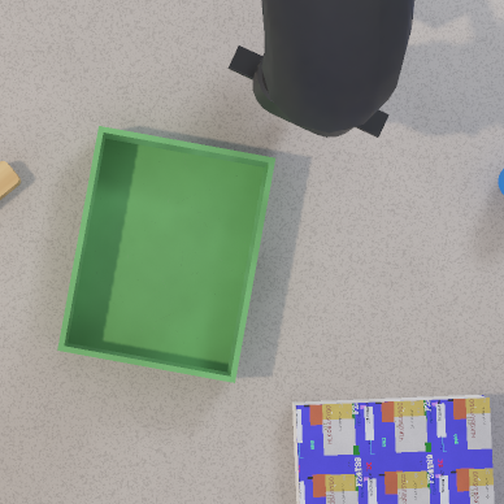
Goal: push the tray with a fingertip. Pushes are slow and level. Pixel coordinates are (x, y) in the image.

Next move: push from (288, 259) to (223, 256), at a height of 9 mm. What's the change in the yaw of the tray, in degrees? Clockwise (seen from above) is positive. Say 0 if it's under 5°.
0
